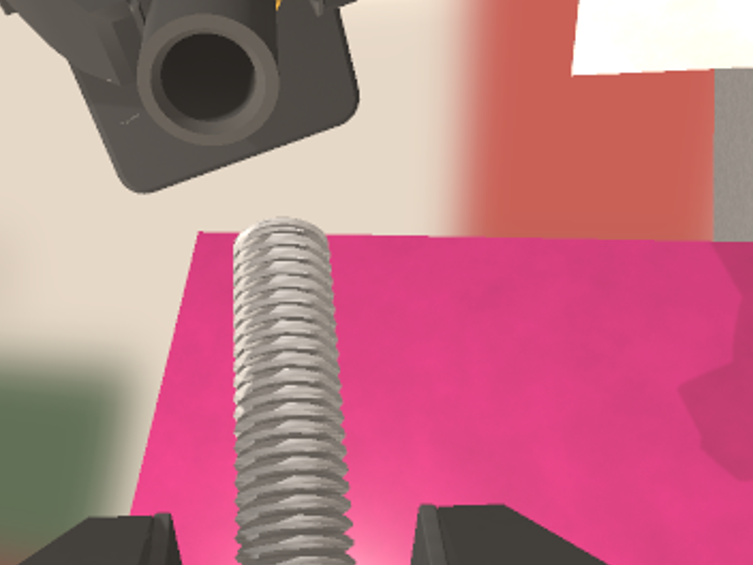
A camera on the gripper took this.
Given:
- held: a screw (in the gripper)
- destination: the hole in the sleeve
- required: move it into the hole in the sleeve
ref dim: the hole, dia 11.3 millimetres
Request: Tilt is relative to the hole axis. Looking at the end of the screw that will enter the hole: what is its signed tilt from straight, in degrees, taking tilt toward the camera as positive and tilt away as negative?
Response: 11.8°
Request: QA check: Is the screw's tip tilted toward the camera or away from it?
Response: The tip is tilted 11.8° toward the camera.
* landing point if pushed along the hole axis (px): [275, 110]
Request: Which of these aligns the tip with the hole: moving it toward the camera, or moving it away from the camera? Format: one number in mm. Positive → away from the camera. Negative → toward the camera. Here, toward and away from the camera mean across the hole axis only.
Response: -3.1
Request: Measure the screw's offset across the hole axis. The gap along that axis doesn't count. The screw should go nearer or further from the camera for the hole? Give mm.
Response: Nearer, 3.1 mm.
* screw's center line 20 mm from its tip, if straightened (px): [286, 405]
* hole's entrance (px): [208, 84]
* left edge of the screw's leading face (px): [233, 245]
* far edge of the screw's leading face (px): [278, 273]
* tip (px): [280, 245]
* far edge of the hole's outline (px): [209, 126]
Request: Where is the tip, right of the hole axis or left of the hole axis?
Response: right
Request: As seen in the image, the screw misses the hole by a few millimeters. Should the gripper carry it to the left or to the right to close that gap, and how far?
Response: To the left, 8.1 mm
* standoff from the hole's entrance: 24.6 mm
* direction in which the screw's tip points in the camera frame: [-0.03, -0.89, 0.46]
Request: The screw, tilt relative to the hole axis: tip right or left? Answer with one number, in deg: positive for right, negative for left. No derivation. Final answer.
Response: -1.4
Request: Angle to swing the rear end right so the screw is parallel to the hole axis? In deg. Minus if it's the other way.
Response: -1.4
